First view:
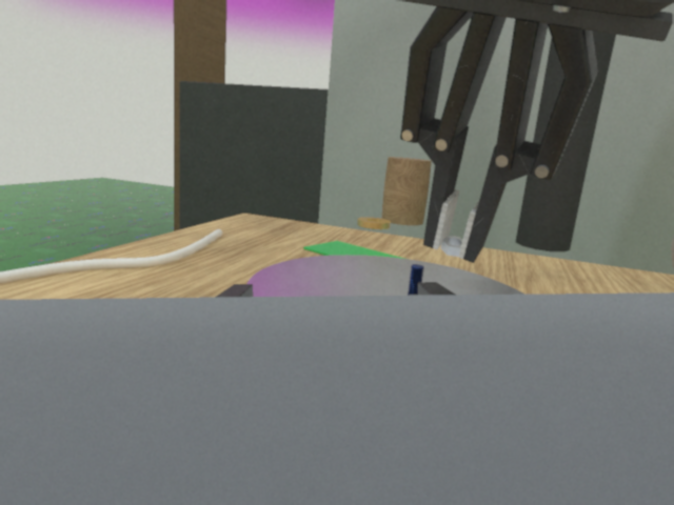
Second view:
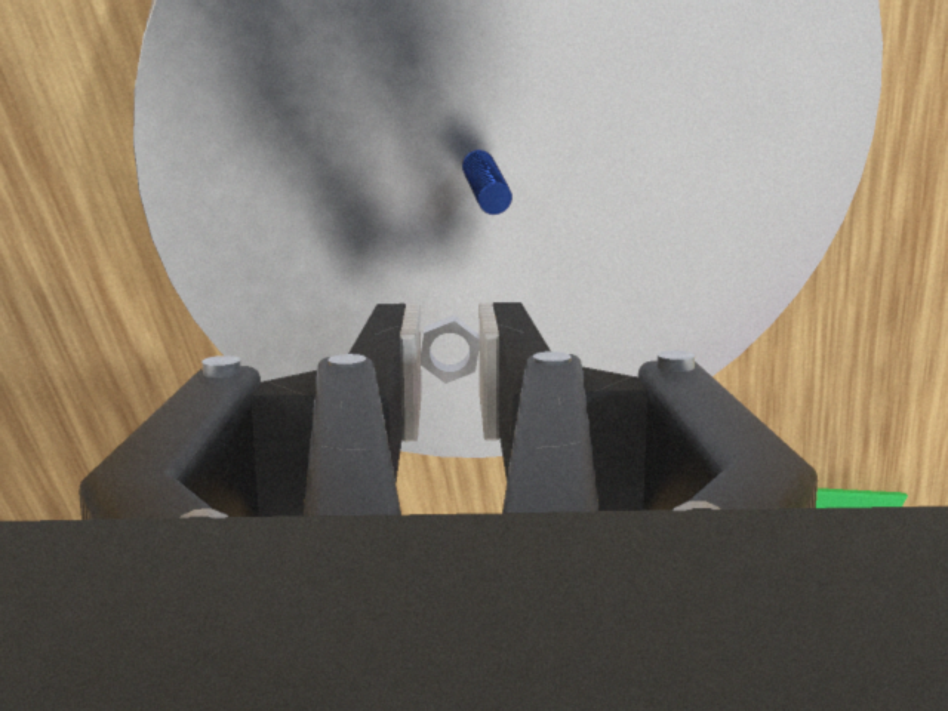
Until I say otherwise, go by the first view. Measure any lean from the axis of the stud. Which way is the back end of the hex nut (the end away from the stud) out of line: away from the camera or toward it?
Toward it

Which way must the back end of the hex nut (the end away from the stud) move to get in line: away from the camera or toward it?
Away from the camera

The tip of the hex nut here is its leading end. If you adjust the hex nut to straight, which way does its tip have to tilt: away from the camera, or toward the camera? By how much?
Toward the camera, 21 degrees

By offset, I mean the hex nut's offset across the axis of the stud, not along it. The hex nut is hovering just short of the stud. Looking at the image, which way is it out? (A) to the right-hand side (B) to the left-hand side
A

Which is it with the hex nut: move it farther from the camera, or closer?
Move it closer to the camera, 22 mm.

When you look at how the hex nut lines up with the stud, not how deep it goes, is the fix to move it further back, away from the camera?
No

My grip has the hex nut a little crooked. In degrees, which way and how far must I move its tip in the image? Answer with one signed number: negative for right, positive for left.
-4°

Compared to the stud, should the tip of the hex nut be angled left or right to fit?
Right.

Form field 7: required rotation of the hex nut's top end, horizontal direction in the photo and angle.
Left, 4°
